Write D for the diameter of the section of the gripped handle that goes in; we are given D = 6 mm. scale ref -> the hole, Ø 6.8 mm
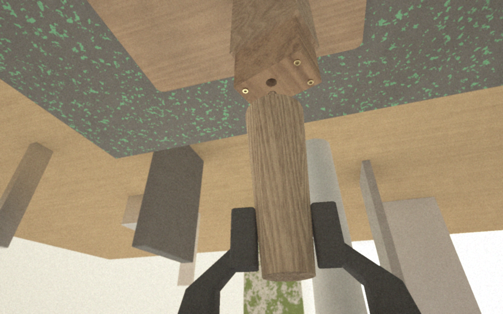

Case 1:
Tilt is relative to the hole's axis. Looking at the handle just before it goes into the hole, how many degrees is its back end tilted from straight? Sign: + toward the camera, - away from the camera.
+3°
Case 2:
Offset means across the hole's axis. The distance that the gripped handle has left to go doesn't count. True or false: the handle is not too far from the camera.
False
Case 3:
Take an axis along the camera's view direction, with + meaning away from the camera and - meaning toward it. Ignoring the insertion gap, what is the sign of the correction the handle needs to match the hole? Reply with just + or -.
-
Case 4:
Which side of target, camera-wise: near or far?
Far.
